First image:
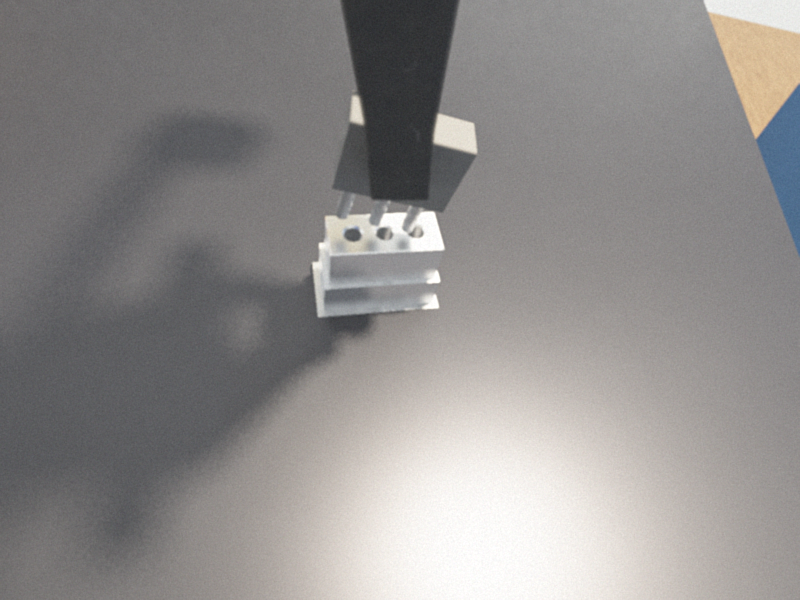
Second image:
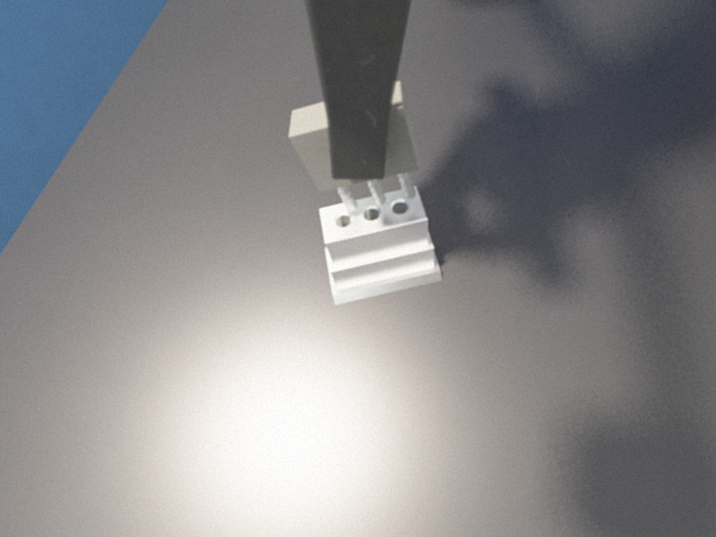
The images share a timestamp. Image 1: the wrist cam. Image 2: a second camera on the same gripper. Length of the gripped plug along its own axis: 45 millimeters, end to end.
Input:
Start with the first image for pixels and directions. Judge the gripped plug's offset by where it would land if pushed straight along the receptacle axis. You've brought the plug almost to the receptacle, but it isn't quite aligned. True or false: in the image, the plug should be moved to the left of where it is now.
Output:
False
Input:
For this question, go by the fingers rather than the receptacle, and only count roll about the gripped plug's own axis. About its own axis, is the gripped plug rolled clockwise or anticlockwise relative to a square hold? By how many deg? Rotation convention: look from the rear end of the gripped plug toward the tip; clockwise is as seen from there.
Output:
0.0 degrees
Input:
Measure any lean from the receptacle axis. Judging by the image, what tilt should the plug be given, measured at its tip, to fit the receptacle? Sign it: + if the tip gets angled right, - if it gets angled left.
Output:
9.2°
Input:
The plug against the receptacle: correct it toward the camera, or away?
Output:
away
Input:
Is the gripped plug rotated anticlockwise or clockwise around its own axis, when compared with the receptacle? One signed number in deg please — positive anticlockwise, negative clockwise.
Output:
-10.1
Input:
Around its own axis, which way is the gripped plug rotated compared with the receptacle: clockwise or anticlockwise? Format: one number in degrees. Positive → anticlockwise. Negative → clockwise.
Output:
-10.1
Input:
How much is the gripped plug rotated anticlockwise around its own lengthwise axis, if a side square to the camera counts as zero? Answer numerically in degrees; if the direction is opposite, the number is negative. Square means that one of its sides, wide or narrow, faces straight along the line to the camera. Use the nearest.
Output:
15.5
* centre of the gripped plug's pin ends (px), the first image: [374, 221]
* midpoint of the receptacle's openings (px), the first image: [384, 232]
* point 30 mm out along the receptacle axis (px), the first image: [396, 171]
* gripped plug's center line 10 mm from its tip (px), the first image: [382, 203]
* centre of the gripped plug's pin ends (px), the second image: [380, 200]
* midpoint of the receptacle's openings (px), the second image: [371, 213]
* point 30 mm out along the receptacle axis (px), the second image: [361, 160]
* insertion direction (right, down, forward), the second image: [0.15, 0.51, 0.85]
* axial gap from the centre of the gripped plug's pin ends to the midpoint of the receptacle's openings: 6.5 mm
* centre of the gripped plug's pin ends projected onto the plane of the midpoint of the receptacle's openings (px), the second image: [382, 210]
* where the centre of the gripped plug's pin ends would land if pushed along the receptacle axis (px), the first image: [372, 232]
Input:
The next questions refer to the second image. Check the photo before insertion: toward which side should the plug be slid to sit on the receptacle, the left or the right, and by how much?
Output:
The left, 4.5 mm
